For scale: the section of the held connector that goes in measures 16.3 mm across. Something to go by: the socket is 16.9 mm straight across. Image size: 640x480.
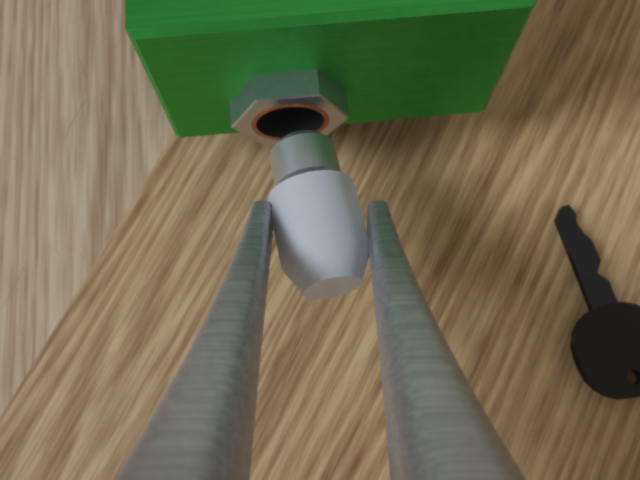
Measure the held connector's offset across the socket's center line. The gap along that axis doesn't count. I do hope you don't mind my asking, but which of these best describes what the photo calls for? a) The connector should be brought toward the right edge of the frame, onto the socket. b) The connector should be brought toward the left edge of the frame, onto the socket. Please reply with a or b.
b
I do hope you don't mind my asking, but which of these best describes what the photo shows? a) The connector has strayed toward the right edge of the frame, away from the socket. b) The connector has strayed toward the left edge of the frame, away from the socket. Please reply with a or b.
a
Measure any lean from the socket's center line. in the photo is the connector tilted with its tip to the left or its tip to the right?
left
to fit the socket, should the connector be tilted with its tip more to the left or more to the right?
right
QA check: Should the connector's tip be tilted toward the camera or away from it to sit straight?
The tip should be tilted 6° toward the camera.
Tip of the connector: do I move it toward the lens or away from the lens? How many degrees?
Toward the lens, 6°
